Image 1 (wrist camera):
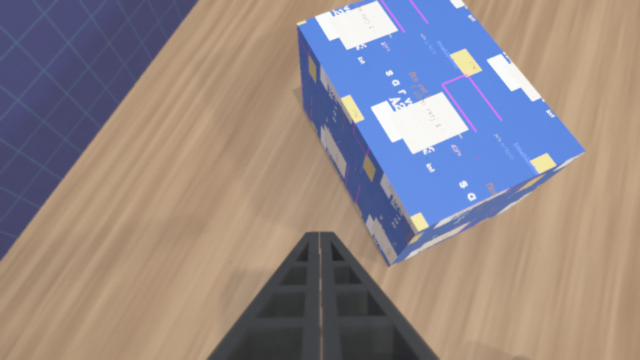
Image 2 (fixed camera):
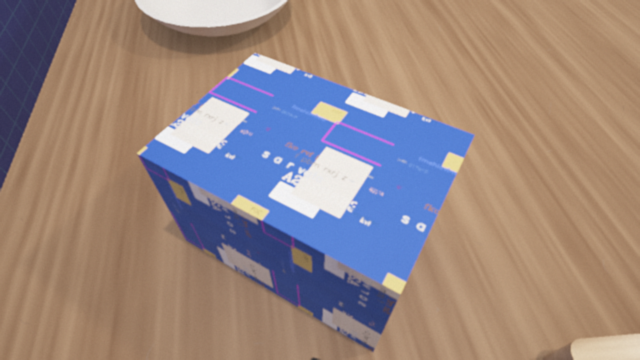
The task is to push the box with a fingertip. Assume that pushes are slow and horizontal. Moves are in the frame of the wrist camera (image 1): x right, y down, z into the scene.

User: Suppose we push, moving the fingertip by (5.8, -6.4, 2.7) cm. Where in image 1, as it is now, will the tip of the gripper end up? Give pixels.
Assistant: (460, 76)

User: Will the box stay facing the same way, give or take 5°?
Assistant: No.

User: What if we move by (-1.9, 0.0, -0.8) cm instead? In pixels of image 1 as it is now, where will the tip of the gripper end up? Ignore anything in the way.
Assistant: (260, 246)

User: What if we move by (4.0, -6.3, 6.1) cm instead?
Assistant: (399, 94)

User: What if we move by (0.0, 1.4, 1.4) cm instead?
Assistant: (319, 273)

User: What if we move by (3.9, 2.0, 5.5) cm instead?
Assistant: (401, 265)

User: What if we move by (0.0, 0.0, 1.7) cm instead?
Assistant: (319, 234)

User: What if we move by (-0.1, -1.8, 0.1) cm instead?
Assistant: (316, 189)

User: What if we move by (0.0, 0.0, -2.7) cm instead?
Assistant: (319, 257)
